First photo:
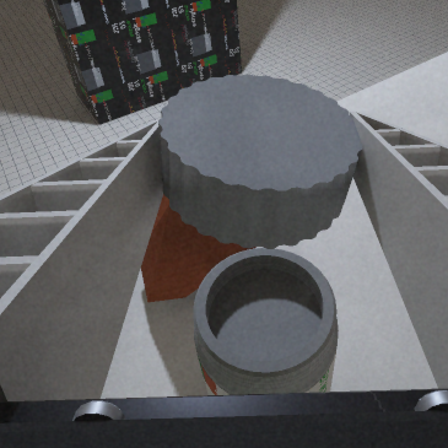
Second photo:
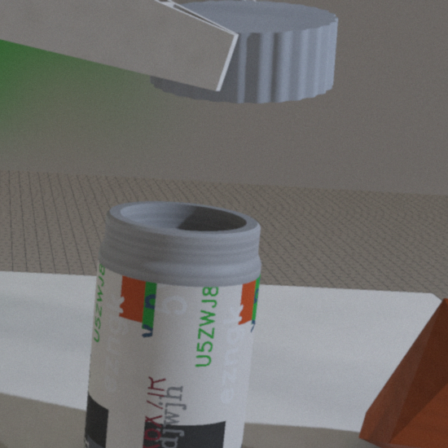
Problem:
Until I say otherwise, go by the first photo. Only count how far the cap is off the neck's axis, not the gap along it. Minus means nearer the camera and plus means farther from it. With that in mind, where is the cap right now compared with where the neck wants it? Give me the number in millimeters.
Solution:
+15.6 mm
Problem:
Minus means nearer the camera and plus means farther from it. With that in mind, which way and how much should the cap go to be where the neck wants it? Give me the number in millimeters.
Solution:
-15.6 mm
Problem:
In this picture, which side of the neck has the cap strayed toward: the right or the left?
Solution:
It has strayed toward the left.
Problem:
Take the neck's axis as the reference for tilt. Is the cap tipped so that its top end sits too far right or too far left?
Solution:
right
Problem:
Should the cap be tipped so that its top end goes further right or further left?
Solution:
left
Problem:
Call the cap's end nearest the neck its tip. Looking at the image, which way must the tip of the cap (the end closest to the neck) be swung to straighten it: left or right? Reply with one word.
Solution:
right
